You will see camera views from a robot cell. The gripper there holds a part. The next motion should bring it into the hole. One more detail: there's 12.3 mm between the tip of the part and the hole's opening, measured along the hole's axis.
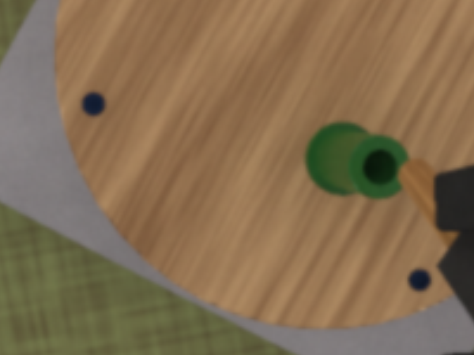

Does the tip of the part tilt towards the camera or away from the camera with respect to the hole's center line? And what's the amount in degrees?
towards, 5 degrees
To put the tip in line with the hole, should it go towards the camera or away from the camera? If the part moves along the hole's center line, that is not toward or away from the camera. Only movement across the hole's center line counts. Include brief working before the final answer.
Tip at [414, 172], hole at [380, 167]
Gap along the axis ≈ 12.3 mm
Pushed straight in, it lands at [395, 168]
Its miss has a component of 15.3 px away from the camera
Scale that way ≈ 4.75 px/mm
Offset = 15.3 / 4.75 = 3.2 mm
So: towards
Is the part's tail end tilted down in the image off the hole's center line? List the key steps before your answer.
Tip at [414, 172]
30 mm back along its center line: [467, 242]
If it were straight, that would be at [468, 184]
The difference has a component of 56.8 px down in the image
At about 6.02 px/mm, that's 56.8 / 6.02 = 9.4 mm
Its tail end leans asin(9.4 / 30) = 18° that way, so its tip points up in the image
So: yes
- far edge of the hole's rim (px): [397, 171]
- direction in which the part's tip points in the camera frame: [-0.22, -0.41, 0.88]
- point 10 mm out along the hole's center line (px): [394, 170]
